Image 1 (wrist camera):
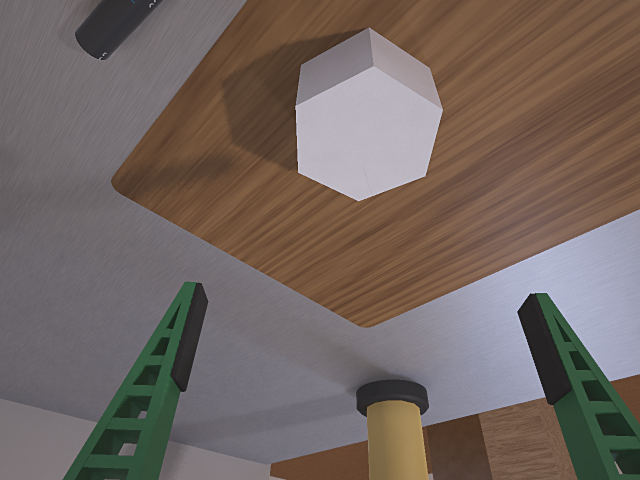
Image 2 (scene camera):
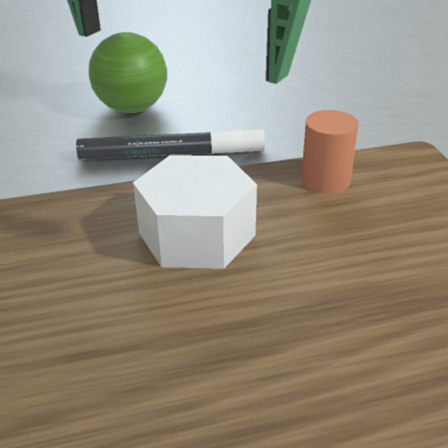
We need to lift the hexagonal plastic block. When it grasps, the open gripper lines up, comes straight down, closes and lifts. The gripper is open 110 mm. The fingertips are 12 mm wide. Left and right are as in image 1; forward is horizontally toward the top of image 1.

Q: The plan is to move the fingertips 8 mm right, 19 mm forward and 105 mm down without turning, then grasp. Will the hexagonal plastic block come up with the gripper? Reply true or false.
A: true

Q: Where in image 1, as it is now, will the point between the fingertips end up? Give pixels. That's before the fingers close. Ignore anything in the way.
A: (375, 92)

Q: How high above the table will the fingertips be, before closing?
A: 15 mm

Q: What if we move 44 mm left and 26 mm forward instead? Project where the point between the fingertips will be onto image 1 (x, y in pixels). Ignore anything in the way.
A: (223, 245)

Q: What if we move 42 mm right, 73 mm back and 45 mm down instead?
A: (425, 303)

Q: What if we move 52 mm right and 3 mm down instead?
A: (512, 292)

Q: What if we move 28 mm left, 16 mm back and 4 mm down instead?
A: (287, 309)

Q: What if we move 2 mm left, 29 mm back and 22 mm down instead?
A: (352, 291)

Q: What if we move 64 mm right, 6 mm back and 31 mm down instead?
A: (516, 243)

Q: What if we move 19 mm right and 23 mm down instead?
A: (409, 247)

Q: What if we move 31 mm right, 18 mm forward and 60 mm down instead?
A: (436, 152)
